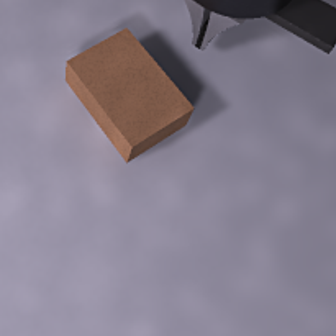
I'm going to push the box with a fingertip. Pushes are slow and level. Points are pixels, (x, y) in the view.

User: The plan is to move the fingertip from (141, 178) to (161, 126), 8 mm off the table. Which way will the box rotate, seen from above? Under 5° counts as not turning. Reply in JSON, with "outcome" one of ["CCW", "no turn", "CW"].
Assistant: {"outcome": "CCW"}
